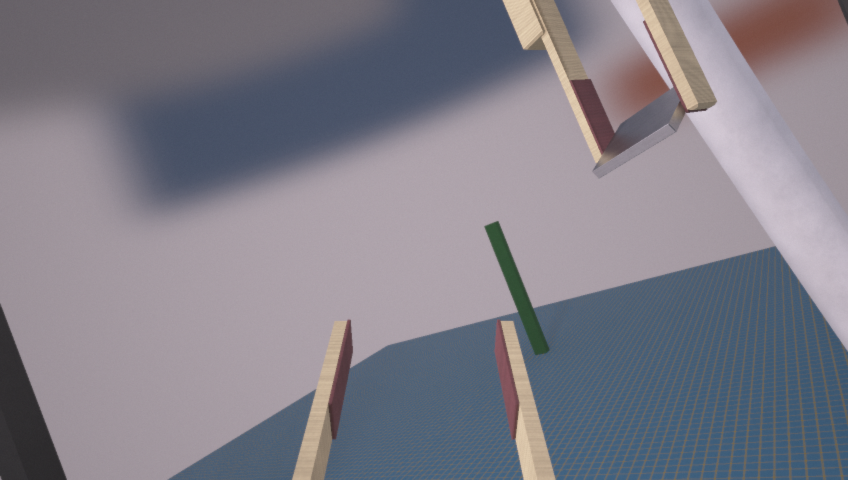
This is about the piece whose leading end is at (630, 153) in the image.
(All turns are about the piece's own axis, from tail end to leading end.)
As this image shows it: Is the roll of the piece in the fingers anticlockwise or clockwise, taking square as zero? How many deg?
2° anticlockwise
